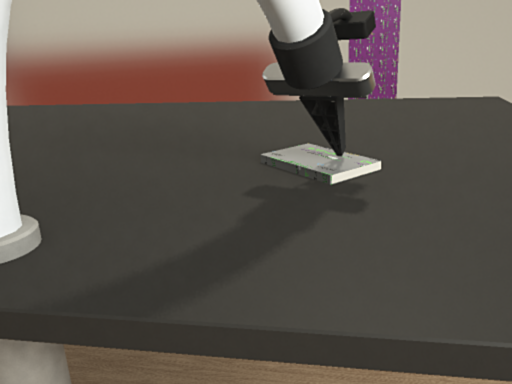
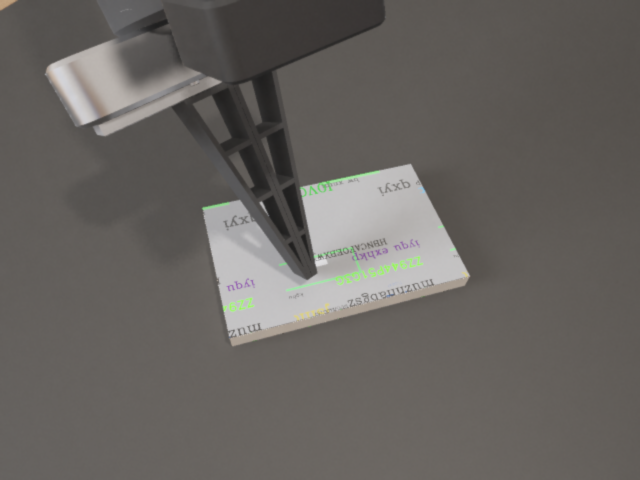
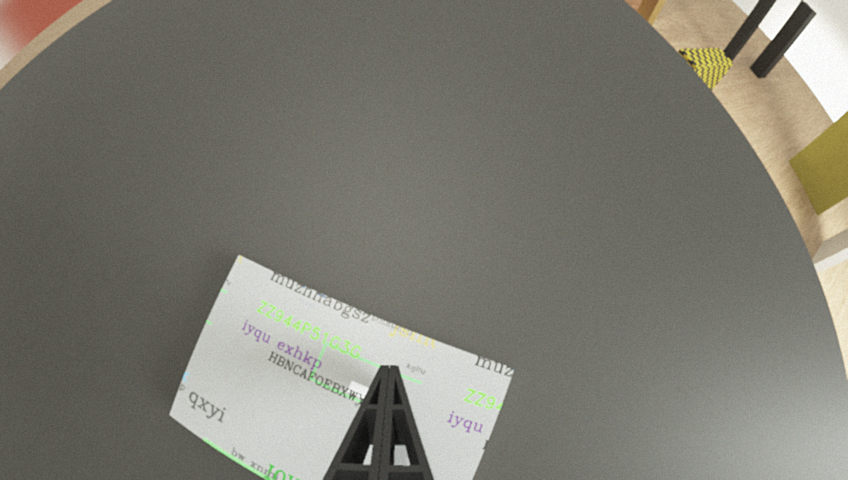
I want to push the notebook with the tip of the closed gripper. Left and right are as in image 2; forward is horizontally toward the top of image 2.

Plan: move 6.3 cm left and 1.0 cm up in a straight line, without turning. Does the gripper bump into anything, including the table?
No.
